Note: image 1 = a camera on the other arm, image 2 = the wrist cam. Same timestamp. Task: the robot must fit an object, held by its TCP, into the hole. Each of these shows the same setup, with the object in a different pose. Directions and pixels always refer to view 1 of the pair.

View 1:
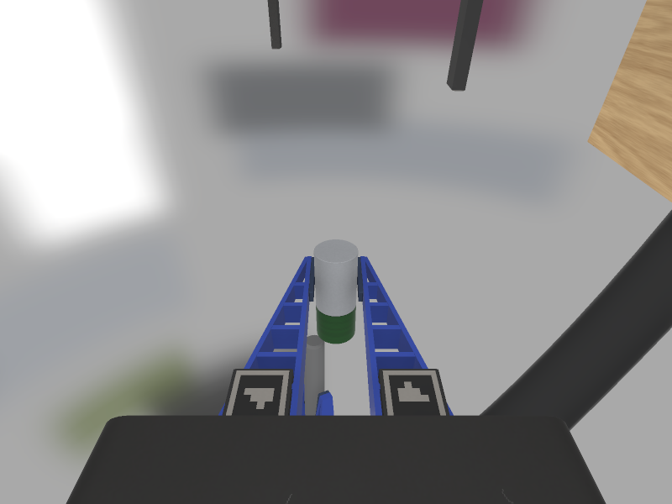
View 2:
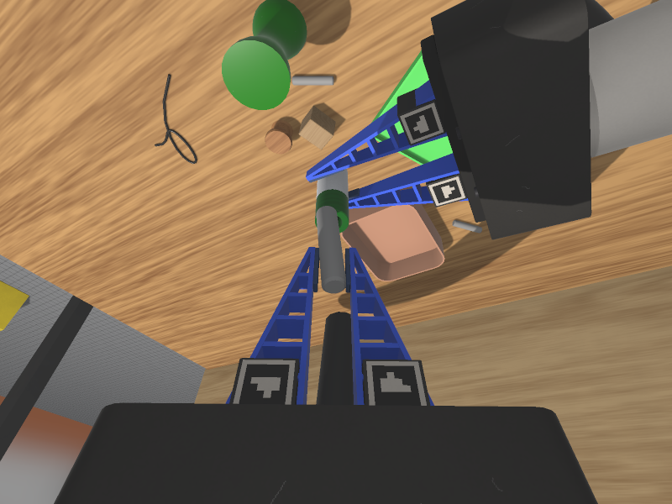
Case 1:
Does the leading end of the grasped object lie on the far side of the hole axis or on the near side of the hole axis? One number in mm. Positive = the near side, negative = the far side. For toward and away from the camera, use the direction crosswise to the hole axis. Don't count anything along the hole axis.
2
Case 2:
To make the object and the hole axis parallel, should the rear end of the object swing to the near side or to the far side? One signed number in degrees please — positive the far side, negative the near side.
6

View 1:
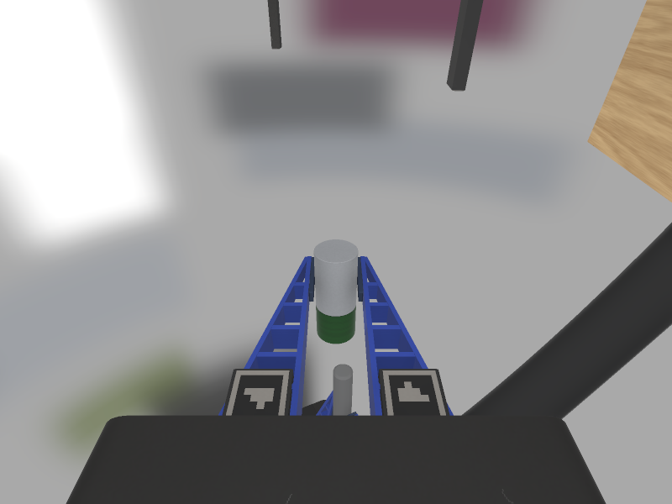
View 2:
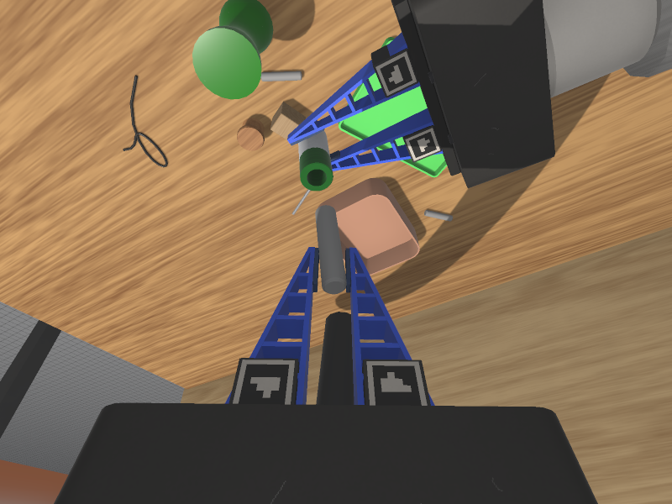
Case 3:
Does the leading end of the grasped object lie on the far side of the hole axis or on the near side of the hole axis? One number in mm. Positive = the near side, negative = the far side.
1
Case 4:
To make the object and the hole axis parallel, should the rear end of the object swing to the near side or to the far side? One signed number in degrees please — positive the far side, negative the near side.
0

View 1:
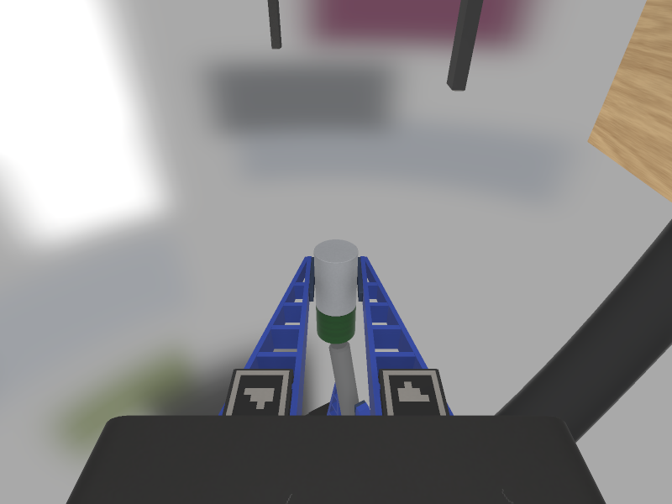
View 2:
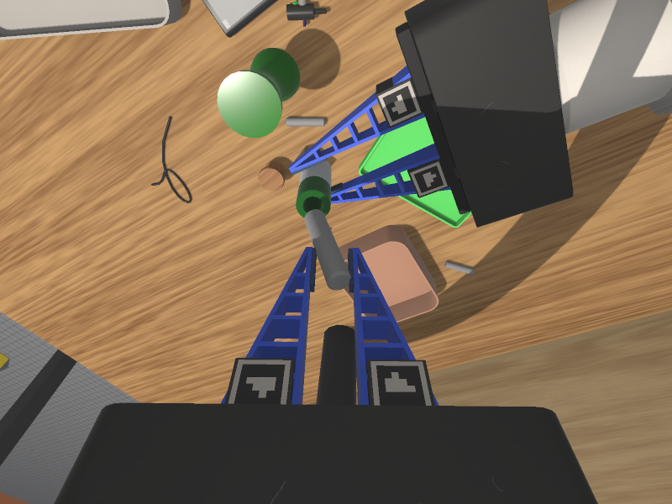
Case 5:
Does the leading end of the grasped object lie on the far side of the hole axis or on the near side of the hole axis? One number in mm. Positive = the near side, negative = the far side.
0
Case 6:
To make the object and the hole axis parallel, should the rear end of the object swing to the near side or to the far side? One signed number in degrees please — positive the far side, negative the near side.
12
